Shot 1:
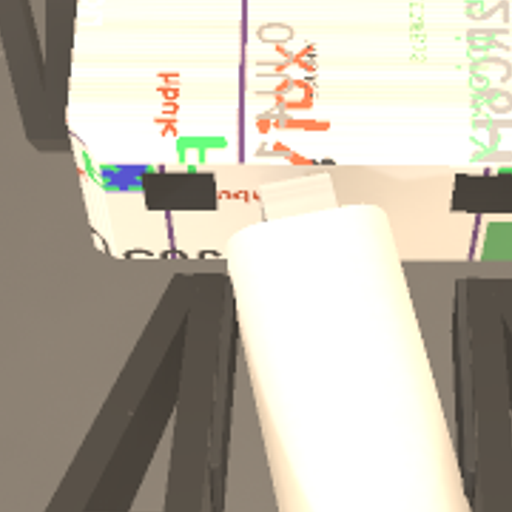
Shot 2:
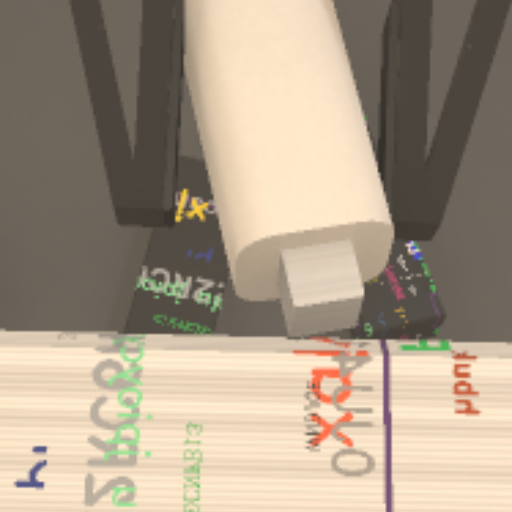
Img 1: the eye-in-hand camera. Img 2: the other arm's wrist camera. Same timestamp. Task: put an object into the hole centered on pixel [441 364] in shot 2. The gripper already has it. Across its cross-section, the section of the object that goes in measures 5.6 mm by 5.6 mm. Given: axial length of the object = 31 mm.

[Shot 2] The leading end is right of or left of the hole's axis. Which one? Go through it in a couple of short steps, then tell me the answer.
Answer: Leading end at (326, 317), hole at (441, 364)
Gap along the axis ≈ 2.4 mm
Pushed straight in, it lands at (326, 344)
Its miss has a component of 114.6 px left
Scale that way ≈ 12.75 px/mm
Offset = 114.6 / 12.75 = 9.0 mm
Answer: left
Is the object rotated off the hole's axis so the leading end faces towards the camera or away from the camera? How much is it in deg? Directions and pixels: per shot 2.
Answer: away, 1°
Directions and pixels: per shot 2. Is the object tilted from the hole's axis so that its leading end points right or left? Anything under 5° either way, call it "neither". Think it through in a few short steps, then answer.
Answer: Leading end at (326, 317)
20 mm back along its center line: (274, 105)
If it were straight, that would be at (326, 102)
The difference has a component of 51.3 px left
At about 11.98 px/mm, that's 51.3 / 11.98 = 4.3 mm
Its rear end leans asin(4.3 / 20) = 12° that way, so its leading end points right
Answer: right
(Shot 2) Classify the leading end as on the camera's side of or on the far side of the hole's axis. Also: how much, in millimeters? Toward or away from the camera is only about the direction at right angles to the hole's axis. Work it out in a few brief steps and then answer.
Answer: Shot 2: leading end at (326, 317), hole at (441, 364)
Shot 1: leading end at (294, 196), hole at (179, 191)
Let g be the gap along the axis, d the offset away from shot 2's camera, and s the offset to the right in shot 2
s ≈ -9.0 mm
In shot 2 it looks 4.0 mm out along the axis: 0.91 g - 0.42 d - 0.02 s = 4.0
In shot 1 it looks -0.1 mm out along the axis: 0.85 g + 0.53 d - 0.01 s = -0.1
Solving: g = 2.3 mm, d = -4.1 mm
Answer: camera's side, 4.1 mm
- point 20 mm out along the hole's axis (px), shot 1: (167, 416)
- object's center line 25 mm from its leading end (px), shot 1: (366, 485)
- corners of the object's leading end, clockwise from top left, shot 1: (258, 184), (328, 171), (329, 208), (261, 221)
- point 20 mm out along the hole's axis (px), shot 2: (434, 149)
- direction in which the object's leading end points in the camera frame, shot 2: [0.20, 0.91, -0.38]
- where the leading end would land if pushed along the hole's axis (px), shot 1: (294, 171)
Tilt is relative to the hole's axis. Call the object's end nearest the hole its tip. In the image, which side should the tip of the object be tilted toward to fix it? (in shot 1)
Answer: Right
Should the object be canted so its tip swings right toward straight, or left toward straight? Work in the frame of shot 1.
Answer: Right
